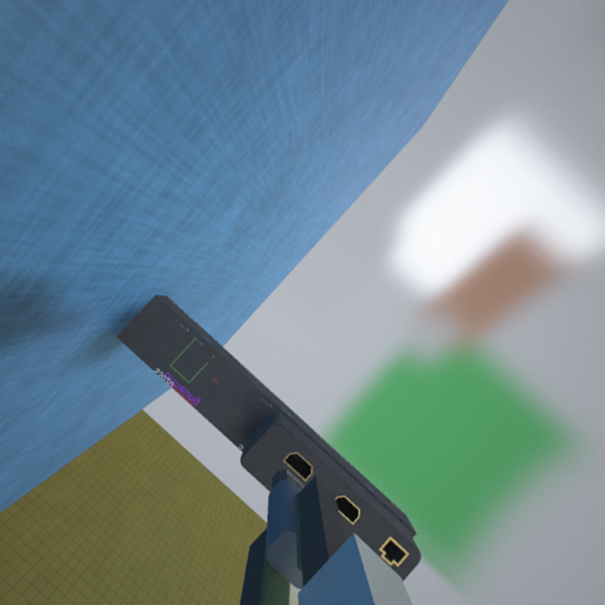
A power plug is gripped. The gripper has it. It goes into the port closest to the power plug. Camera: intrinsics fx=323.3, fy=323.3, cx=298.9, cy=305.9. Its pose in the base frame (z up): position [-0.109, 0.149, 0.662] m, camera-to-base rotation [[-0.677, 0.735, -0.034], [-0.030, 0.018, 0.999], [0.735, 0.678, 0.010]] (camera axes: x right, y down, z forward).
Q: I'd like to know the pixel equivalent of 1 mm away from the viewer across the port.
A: 1.8
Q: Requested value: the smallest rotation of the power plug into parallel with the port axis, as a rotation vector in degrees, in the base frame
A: [2, 0, 2]
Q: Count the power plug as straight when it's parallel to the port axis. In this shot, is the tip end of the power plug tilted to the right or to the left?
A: It's tilted to the left.
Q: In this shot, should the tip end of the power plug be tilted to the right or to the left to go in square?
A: It should be tilted to the right.
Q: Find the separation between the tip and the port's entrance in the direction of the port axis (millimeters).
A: 28 mm
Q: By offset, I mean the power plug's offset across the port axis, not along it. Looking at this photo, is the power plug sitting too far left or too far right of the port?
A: It's sitting too far left.
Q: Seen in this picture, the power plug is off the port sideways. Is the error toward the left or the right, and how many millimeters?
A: Toward the left, 5 mm
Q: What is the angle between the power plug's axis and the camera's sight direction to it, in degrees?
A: 27°
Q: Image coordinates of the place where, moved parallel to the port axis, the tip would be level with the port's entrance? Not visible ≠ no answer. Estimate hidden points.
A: [289, 456]
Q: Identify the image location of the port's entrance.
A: [299, 465]
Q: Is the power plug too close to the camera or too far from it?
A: Too close
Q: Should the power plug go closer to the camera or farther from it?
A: Farther
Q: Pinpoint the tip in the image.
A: [289, 482]
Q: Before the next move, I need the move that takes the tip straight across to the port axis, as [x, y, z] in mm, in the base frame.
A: [-0.1, 0.0, 7.5]
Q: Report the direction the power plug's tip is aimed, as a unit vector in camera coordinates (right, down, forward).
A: [-0.07, 0.02, 1.00]
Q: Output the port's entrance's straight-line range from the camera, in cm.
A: 20.2 cm
